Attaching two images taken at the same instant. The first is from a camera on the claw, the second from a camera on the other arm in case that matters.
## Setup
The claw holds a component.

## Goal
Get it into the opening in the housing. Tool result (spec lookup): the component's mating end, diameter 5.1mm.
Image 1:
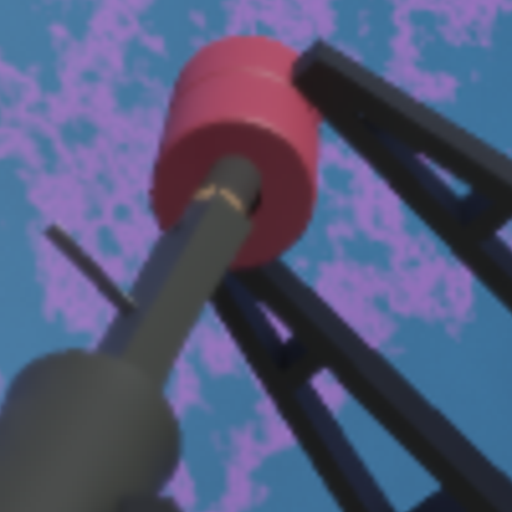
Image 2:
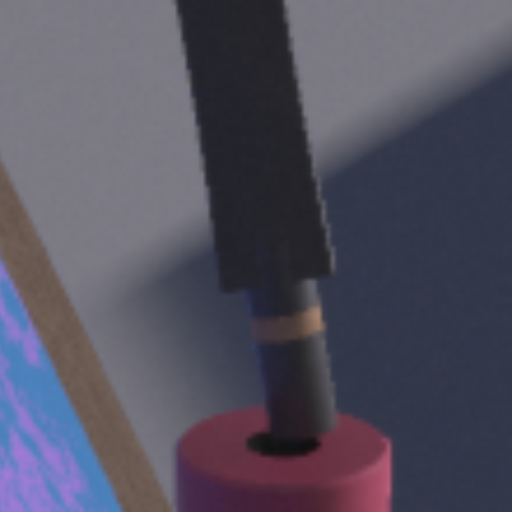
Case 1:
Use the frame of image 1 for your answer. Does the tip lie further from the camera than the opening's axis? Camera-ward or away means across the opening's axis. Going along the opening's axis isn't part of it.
No

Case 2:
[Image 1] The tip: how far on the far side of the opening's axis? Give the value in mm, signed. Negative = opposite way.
-1.9

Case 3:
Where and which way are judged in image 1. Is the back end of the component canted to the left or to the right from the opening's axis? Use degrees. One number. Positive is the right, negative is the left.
-10

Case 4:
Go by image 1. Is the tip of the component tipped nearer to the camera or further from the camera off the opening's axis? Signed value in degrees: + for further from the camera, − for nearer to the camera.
-5

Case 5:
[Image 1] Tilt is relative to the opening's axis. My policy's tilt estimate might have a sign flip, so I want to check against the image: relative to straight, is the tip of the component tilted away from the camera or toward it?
The tip is tilted toward the camera.
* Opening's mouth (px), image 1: (232, 195)
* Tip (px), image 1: (235, 179)
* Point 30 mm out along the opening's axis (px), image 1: (210, 332)
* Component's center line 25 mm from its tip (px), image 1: (164, 302)
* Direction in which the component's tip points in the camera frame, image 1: [0.35, -0.53, 0.78]
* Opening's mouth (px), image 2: (283, 443)
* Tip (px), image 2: (304, 429)
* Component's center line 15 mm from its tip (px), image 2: (270, 228)
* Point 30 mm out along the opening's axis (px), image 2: (287, 22)
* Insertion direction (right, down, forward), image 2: [0.00, 0.90, 0.44]
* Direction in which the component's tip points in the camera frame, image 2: [0.17, 0.92, 0.35]
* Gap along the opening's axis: 0.6 mm
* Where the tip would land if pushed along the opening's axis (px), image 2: (304, 437)
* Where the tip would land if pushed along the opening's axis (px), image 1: (235, 176)
